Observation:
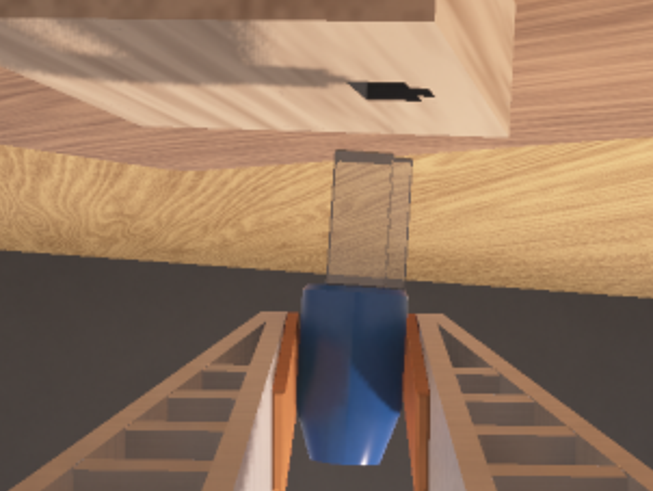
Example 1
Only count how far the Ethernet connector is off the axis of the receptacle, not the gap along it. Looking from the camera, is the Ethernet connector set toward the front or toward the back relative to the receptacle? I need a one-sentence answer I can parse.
It is set toward the front.
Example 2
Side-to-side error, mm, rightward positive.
-2 mm
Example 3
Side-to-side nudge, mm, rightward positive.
2 mm
